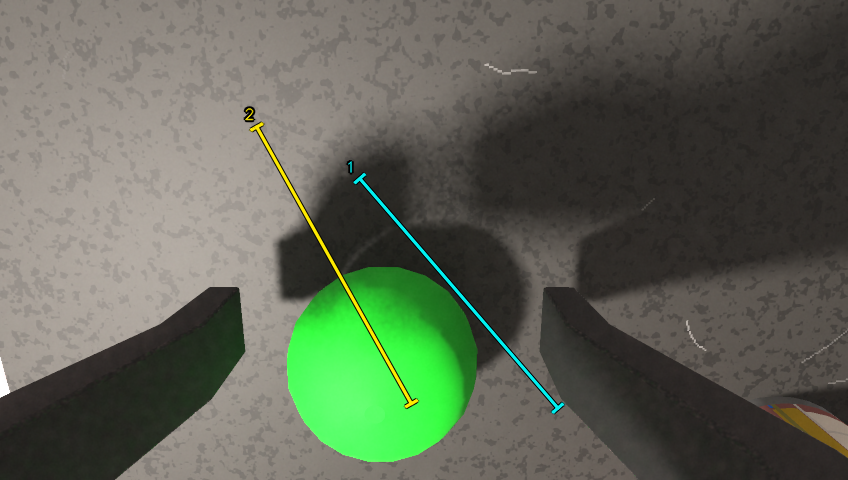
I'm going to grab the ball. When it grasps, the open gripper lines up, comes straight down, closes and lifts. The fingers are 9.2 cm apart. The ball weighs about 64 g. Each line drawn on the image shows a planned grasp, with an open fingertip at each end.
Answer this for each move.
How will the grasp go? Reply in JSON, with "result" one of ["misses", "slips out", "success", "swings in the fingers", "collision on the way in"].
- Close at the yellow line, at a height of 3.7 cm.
{"result": "collision on the way in"}
